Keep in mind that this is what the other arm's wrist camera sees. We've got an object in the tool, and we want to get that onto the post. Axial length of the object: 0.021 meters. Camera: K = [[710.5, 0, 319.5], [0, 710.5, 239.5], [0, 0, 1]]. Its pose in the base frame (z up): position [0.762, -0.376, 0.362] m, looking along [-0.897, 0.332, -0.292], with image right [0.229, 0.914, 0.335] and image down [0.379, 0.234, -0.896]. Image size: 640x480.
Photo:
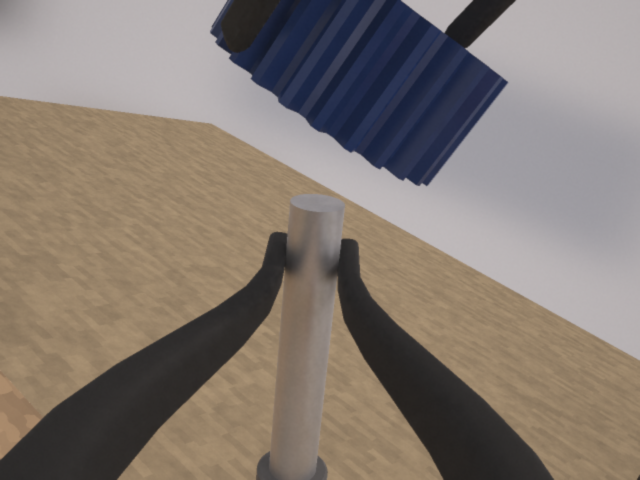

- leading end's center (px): [324, 104]
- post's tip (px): [317, 202]
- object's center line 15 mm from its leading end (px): [374, 31]
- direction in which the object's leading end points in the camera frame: [-0.57, 0.76, 0.31]
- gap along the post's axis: 20 mm
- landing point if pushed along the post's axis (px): [314, 209]
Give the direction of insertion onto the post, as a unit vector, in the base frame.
[0.00, 0.26, -0.97]
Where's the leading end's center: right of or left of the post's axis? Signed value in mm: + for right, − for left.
0
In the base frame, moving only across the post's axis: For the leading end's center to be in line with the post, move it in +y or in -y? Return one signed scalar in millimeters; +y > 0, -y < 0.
1
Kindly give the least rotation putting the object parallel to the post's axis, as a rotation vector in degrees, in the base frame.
[29, -7, -2]
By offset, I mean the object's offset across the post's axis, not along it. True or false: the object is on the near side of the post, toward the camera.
True
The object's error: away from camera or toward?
Toward the camera.
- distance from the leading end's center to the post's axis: 4 mm
